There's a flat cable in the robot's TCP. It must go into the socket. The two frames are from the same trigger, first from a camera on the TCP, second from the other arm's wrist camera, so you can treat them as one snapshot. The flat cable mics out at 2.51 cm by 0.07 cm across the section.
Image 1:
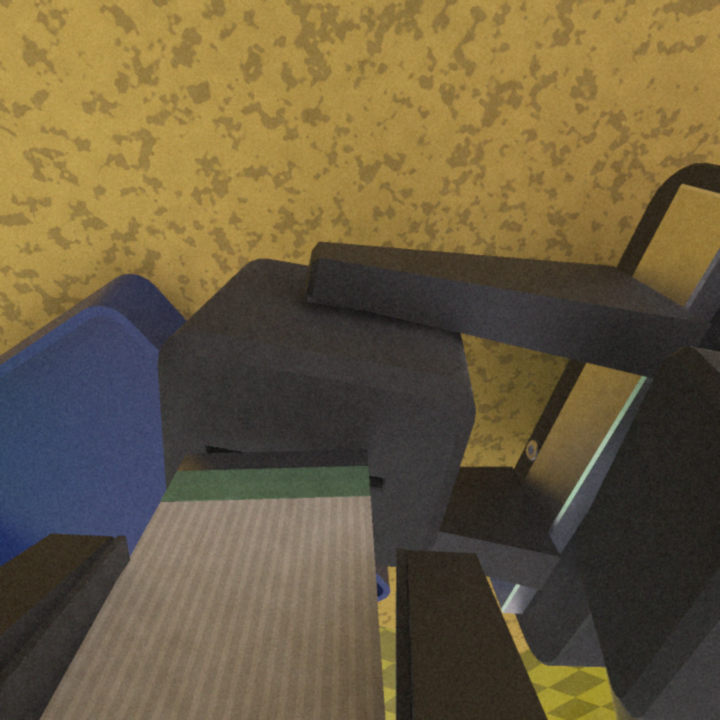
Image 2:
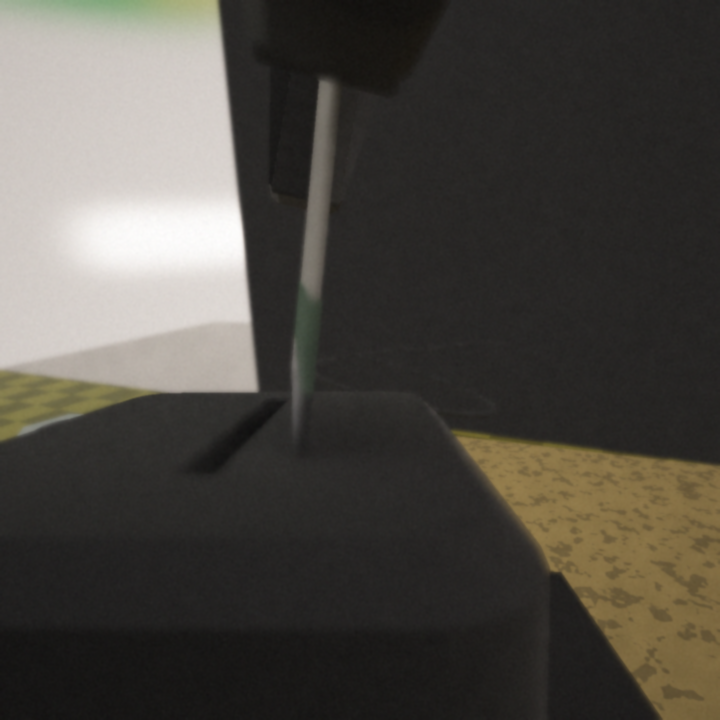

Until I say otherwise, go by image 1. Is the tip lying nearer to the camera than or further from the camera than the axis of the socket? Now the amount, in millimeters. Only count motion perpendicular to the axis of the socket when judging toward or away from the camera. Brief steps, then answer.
Image 1: tip at (277, 453), socket at (293, 468)
Image 2: tip at (296, 398), socket at (249, 423)
Let g be the gap along the axis, d the offset away from image 1's camera, and s the offset to the right in image 1
s ≈ -2.9 mm
In image 1 it looks -1.2 mm out along the axis: 0.69 g + 0.73 d + 0.02 s = -1.2
In image 2 it looks 2.0 mm out along the axis: 0.98 g + 0.09 d - 0.19 s = 2.0
Solving: g = 1.8 mm, d = -3.2 mm
=> 3.2 mm nearer
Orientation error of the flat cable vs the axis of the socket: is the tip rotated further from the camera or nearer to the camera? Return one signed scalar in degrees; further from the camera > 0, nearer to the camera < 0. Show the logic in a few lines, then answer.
Tip at (277, 453)
30 mm back along its center line: (226, 662)
If it were straight, that would be at (186, 684)
The difference has a component of 27.4 px nearer to the camera
At about 6.39 px/mm, that's 27.4 / 6.39 = 4.3 mm
Its tail end leans asin(4.3 / 30) = 8° that way, so its tip points further from the camera
=> 8
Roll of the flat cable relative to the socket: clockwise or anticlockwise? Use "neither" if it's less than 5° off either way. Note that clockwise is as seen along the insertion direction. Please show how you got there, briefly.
Across its tip, its midline runs from (189, 456) to (364, 451)
Matched to the socket, that would run from (188, 443) to (363, 463)
So it's rolled about 10° anticlockwise
=> anticlockwise
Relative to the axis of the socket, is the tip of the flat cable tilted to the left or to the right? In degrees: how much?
5° left
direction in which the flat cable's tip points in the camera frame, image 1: [-0.02, -0.37, 0.93]
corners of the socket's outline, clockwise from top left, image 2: (176, 472), (269, 398), (287, 398), (211, 472)
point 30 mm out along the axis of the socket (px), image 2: (240, 59)
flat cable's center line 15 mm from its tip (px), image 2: (313, 228)
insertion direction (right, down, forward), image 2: [0.01, 1.00, 0.08]
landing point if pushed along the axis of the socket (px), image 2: (297, 418)
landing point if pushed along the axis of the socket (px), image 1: (280, 445)
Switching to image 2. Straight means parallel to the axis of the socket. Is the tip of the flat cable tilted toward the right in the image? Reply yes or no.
no
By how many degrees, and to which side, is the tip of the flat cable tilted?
6° to the left
